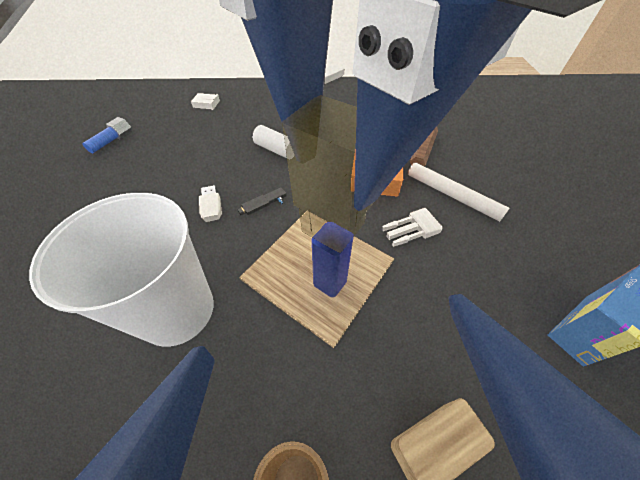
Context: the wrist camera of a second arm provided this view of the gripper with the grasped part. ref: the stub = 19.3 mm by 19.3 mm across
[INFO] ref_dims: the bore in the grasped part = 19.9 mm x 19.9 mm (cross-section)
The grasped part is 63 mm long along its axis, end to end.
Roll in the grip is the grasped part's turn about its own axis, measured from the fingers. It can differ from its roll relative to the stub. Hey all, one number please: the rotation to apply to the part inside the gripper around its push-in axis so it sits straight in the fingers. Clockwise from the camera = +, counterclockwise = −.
15°
